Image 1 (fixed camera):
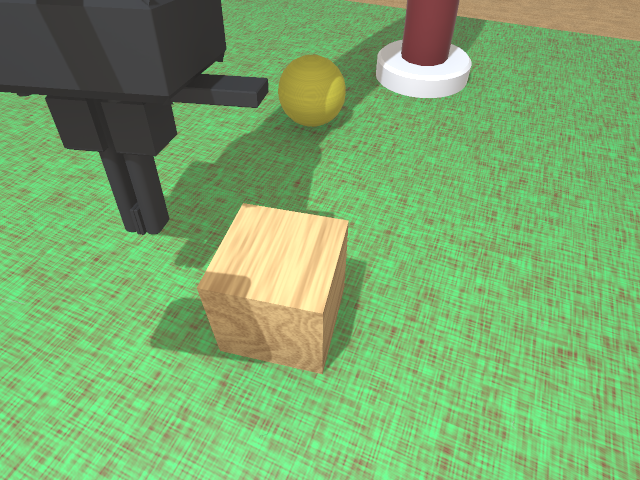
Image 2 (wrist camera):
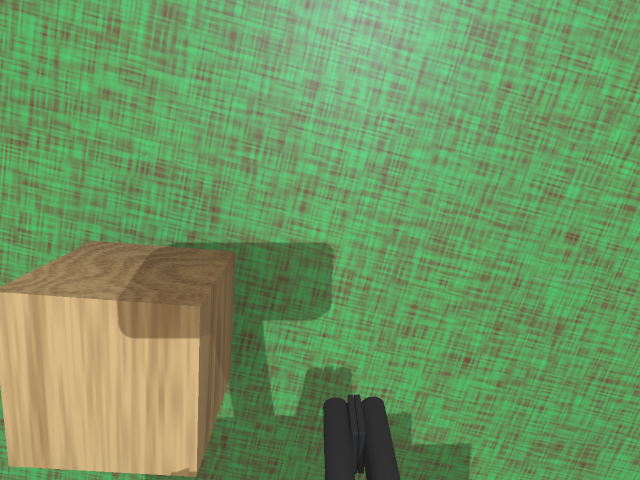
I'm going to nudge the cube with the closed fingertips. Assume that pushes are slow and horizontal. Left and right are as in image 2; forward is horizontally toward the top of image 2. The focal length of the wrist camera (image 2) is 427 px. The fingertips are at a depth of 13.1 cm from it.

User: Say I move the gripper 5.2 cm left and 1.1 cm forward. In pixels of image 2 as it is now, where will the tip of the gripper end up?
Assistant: [179, 384]

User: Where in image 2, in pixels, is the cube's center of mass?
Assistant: [138, 343]

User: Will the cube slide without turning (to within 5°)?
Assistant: Yes.

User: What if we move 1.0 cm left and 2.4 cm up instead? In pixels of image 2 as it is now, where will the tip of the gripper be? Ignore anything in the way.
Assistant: [322, 476]

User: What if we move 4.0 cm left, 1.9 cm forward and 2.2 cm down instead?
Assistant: [232, 326]

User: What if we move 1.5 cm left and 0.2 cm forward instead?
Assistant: [305, 409]

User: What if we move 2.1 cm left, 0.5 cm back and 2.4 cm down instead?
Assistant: [288, 385]

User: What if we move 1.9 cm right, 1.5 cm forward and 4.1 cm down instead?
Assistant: [392, 311]
